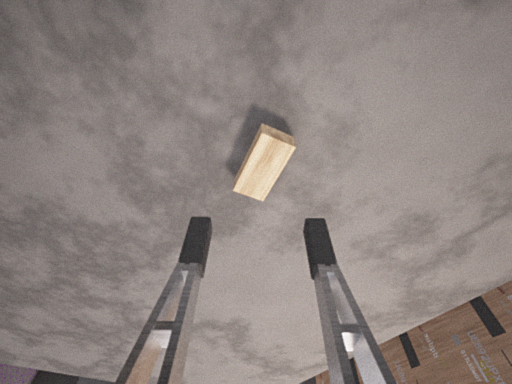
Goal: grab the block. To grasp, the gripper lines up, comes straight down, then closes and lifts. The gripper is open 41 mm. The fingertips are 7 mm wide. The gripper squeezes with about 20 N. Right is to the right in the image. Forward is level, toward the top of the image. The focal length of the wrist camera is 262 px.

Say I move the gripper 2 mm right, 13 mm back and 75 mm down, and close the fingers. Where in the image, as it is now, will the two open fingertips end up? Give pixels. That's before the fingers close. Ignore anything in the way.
(232, 161) and (290, 161)

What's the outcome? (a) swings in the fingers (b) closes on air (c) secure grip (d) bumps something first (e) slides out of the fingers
c

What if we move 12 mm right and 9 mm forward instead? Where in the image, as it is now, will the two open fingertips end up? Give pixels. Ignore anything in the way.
(237, 209) and (333, 210)

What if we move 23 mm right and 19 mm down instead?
(262, 196) and (343, 197)

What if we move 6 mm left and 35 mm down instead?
(211, 178) and (285, 179)
